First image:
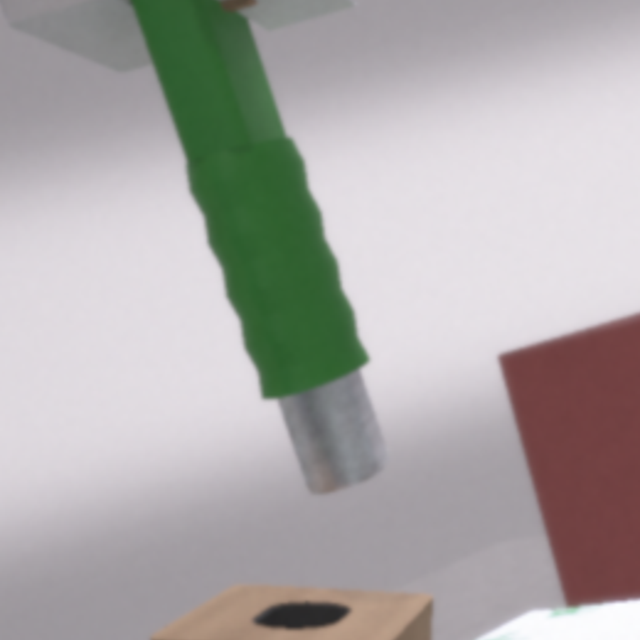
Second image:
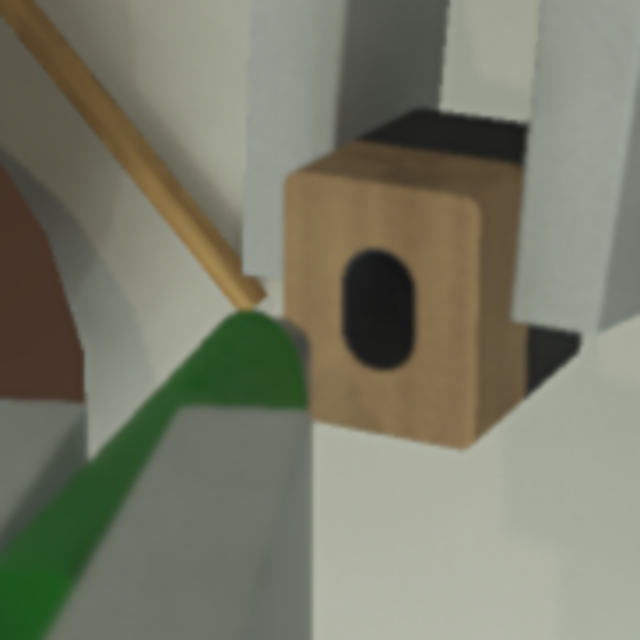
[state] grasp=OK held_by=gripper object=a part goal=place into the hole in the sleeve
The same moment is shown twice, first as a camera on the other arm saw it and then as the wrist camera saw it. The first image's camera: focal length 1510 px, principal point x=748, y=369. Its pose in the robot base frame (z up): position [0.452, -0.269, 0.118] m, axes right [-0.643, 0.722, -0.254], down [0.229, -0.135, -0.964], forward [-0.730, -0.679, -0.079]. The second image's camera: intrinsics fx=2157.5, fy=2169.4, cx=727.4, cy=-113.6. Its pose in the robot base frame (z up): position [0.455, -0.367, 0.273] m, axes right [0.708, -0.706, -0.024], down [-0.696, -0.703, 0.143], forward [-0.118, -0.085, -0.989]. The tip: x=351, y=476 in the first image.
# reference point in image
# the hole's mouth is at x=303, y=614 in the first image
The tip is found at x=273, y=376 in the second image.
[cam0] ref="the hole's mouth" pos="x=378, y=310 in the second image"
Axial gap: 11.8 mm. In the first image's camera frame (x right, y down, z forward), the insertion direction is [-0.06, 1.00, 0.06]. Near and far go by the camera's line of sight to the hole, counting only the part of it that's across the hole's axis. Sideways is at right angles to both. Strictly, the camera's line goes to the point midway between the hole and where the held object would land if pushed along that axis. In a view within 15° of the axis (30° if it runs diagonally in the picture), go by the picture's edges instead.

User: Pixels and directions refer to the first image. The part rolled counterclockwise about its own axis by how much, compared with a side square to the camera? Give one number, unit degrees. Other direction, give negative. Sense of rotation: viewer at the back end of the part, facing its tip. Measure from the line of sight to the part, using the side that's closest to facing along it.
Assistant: -15
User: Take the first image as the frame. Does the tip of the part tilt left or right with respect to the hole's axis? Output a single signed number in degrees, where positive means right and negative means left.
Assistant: 20
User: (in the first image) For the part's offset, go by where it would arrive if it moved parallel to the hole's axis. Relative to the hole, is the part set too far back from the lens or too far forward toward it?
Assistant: Too far back from the lens, 1.2 mm.
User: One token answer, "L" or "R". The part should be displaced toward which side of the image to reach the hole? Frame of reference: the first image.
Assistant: L
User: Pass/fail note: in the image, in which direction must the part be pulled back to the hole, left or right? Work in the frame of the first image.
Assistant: Left
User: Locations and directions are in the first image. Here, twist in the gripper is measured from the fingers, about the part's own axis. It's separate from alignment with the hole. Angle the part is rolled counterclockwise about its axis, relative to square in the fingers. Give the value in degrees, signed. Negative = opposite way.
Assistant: 0
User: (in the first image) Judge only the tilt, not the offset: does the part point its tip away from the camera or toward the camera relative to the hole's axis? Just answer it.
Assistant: away
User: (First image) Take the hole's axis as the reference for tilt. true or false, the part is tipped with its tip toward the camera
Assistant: false
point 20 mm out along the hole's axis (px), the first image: x=312, y=381
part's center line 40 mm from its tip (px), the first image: x=195, y=20
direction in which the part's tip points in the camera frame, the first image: [0.27, 0.95, 0.18]
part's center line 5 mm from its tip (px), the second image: x=259, y=394
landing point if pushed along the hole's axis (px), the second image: x=346, y=327
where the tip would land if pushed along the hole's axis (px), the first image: x=345, y=611
